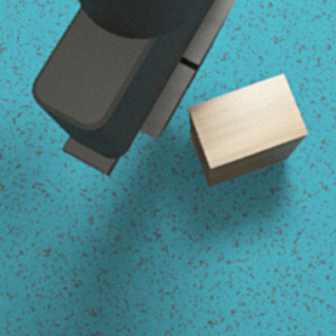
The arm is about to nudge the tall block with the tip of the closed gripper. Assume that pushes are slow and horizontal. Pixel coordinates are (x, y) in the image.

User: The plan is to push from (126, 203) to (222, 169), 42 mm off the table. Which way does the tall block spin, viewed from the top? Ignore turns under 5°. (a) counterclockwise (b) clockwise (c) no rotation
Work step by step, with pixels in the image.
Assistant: In the image, it goes mostly right.
The center of mass is at (242, 135).
The push's line passes below the center of mass.
Pushing right, below the center of mass, turns it counterclockwise.
Answer: a
